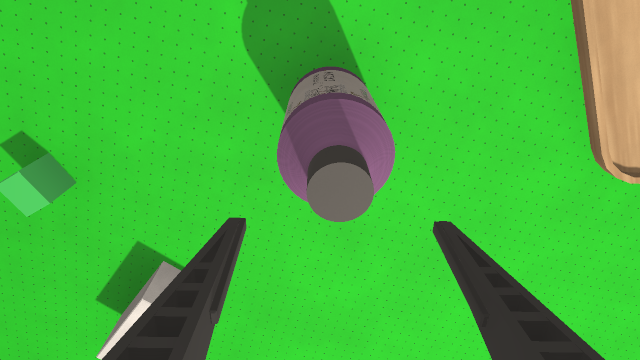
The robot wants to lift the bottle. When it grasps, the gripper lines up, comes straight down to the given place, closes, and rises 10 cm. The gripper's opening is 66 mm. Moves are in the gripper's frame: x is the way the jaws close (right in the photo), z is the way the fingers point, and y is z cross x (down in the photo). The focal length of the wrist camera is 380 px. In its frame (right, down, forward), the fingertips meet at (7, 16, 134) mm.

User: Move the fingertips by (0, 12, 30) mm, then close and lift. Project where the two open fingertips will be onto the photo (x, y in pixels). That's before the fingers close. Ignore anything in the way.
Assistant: (258, 209) and (408, 212)

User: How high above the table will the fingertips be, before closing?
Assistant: 124 mm

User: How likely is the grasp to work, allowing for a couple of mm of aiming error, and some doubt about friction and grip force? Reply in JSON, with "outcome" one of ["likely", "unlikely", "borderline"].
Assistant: {"outcome": "borderline"}

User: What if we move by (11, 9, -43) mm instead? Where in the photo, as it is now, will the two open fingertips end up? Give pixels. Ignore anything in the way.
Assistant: (263, 341) and (513, 344)

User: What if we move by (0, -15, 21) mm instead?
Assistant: (253, 160) and (423, 163)

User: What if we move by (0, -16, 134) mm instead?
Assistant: (279, 90) and (380, 93)

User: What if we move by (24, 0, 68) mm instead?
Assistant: (315, 152) and (443, 155)

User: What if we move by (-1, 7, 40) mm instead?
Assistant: (259, 188) and (404, 191)

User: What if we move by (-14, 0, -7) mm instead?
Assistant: (200, 234) and (397, 237)

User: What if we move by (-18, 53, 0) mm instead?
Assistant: (210, 331) and (370, 333)
